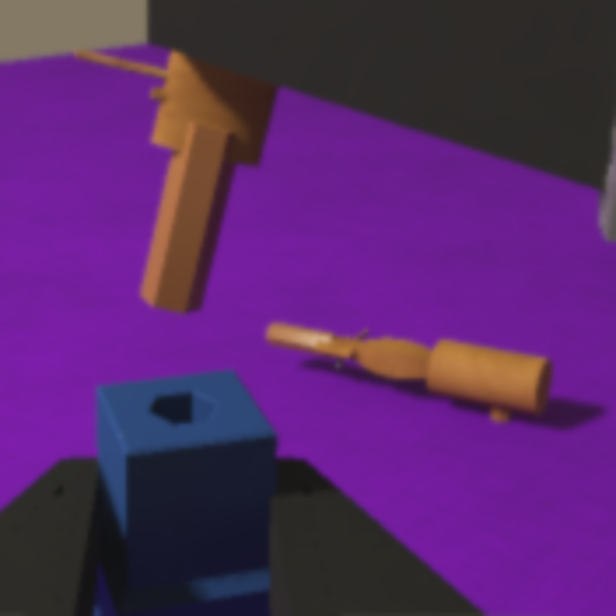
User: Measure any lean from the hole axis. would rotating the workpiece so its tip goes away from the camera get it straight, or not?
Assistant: yes
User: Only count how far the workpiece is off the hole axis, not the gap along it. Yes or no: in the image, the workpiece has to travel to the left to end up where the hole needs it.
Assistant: No
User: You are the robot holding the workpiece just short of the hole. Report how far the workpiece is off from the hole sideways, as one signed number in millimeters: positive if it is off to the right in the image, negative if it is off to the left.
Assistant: -1.4 mm
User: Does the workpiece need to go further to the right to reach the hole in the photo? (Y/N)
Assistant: Y
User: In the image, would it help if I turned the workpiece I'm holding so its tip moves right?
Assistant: Yes
